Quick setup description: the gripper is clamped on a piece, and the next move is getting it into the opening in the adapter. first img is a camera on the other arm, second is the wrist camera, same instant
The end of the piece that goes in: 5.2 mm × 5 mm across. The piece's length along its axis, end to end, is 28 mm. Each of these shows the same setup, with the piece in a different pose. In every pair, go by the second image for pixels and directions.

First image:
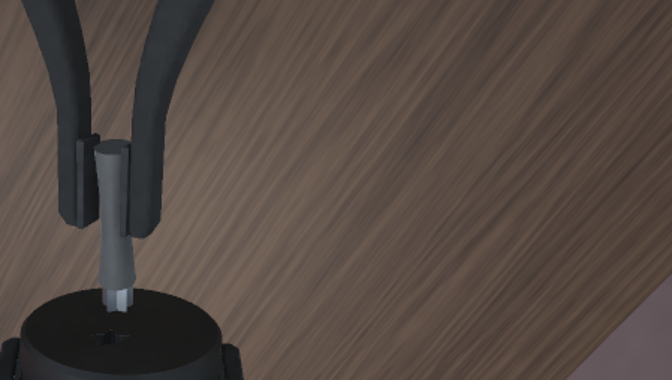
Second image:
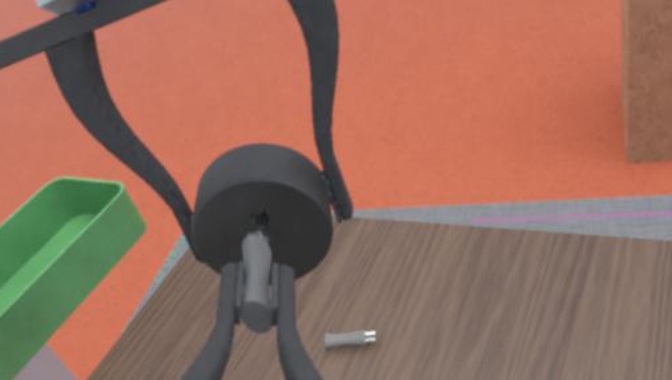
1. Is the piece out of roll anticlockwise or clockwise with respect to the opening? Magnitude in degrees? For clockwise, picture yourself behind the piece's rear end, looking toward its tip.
Clockwise, 3 degrees
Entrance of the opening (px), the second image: (262,220)
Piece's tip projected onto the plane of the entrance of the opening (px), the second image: (257,222)

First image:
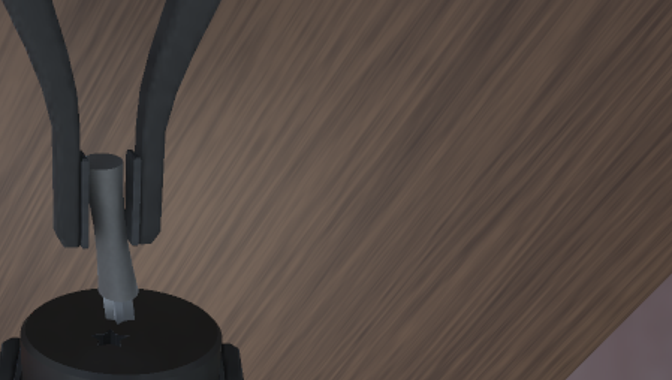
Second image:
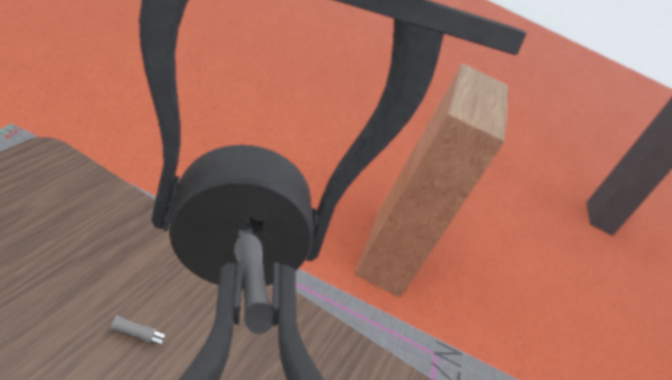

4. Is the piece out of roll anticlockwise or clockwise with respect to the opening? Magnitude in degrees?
Anticlockwise, 20 degrees
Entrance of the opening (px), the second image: (254,226)
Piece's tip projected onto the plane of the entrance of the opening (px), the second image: (246,224)

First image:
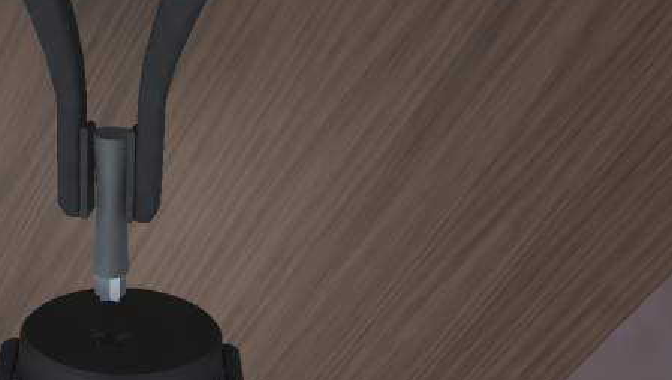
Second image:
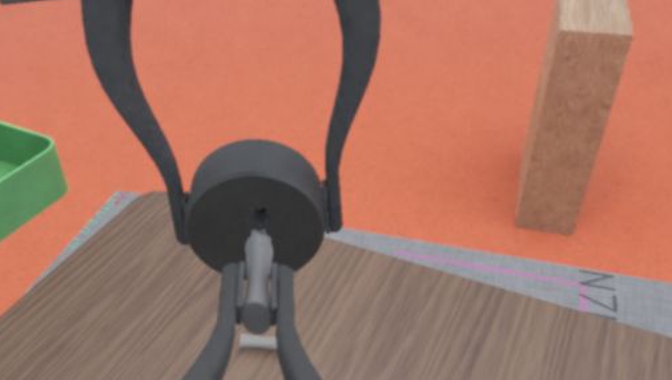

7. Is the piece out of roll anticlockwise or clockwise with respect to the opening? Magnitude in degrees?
0 degrees
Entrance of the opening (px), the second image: (260,215)
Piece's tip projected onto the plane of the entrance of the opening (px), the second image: (260,215)

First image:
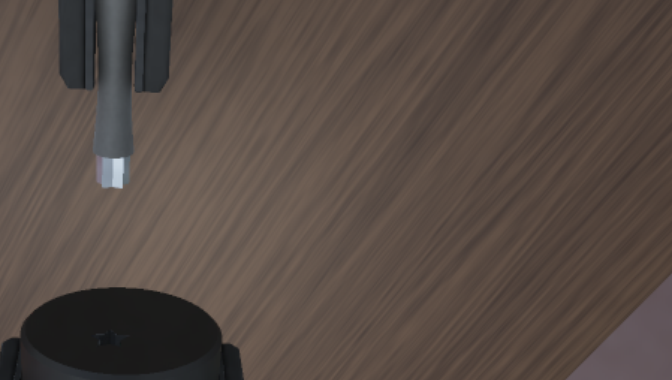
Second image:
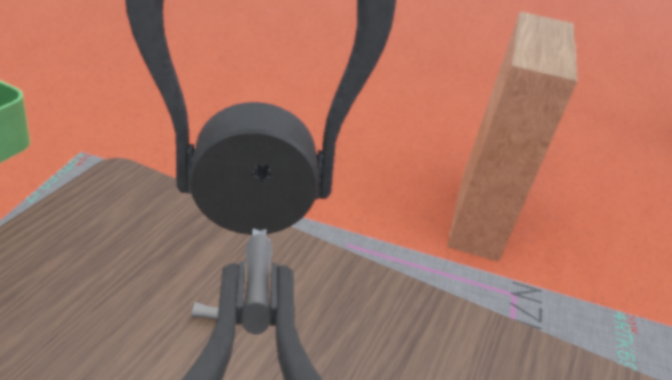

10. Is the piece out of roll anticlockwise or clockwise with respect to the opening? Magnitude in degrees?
0 degrees
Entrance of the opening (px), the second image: (262,172)
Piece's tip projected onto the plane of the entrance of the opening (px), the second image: (262,172)

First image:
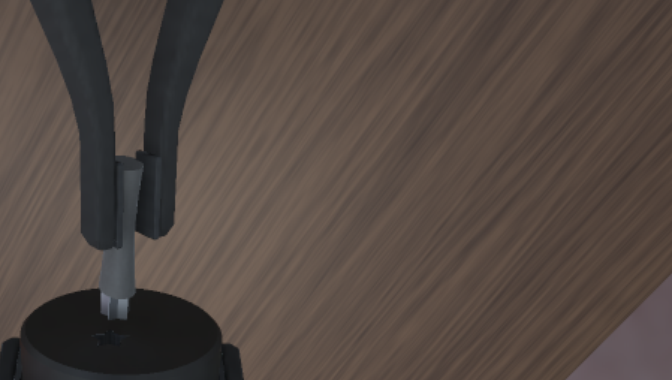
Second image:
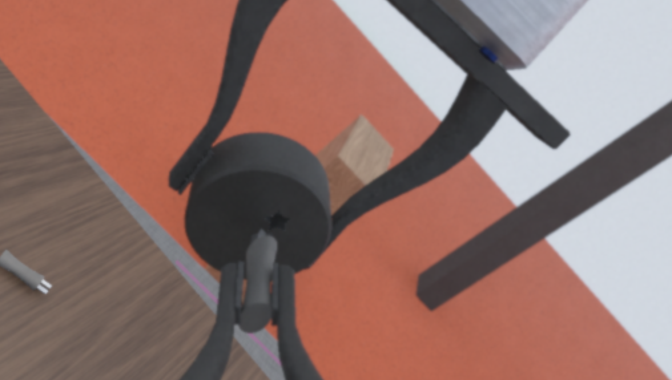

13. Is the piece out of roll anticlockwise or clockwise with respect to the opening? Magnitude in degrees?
Anticlockwise, 11 degrees
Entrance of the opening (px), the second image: (277,221)
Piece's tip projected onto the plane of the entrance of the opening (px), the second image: (263,230)

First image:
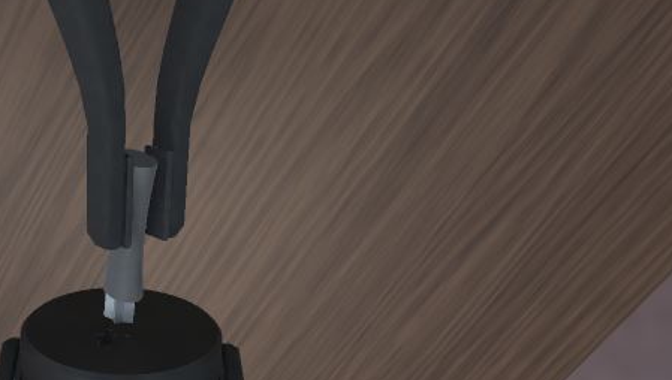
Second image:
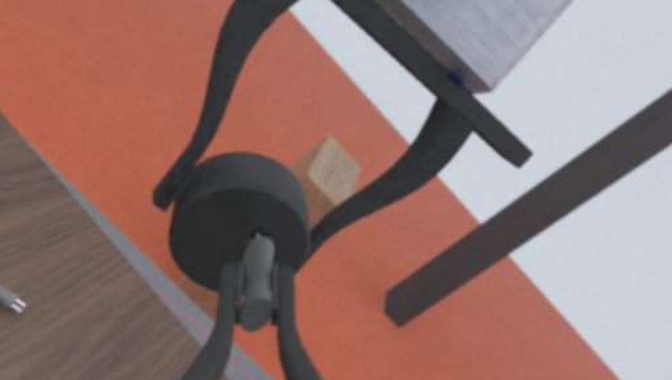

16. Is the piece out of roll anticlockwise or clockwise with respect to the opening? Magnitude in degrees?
Anticlockwise, 16 degrees
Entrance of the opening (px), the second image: (258,237)
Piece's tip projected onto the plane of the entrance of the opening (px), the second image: (259,228)
